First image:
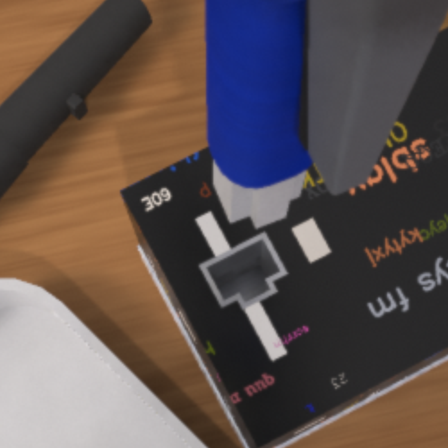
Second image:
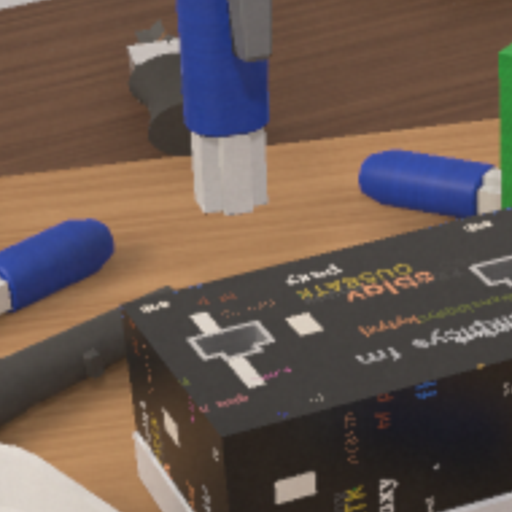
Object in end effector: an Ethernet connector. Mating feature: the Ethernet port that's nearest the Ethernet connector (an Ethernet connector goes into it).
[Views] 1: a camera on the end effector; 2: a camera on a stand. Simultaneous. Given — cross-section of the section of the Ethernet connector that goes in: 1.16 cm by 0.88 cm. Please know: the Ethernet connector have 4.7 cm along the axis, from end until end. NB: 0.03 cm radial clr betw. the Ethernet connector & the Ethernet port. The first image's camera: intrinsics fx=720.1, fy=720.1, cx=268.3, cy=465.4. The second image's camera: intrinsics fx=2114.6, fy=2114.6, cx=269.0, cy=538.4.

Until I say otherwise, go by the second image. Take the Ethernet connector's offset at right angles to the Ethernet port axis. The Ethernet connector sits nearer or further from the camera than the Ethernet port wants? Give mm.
Further, 3 mm.
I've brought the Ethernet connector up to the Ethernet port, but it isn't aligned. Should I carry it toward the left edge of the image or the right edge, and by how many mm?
The left edge, 2 mm
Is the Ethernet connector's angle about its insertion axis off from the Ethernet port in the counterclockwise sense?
No.
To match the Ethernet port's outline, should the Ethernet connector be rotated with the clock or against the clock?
against
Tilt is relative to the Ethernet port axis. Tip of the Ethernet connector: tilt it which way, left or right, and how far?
2.1° to the right
